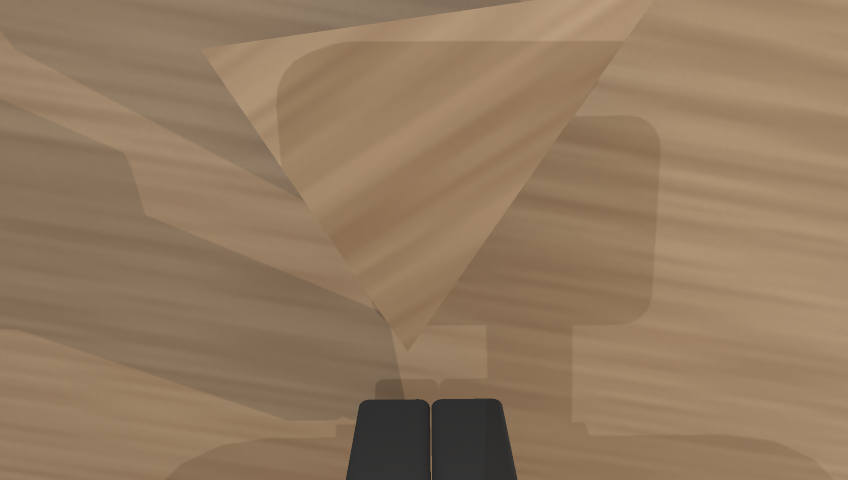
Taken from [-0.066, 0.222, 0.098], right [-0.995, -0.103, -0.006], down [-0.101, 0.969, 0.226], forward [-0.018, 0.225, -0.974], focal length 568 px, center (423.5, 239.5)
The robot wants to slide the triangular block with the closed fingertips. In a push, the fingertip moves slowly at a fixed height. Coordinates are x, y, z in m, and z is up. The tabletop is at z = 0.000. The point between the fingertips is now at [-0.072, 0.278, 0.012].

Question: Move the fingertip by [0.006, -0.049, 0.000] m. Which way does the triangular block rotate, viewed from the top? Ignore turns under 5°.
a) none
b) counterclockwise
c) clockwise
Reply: c

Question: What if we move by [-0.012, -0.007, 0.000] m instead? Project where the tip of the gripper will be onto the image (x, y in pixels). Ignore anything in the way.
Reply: [505, 415]
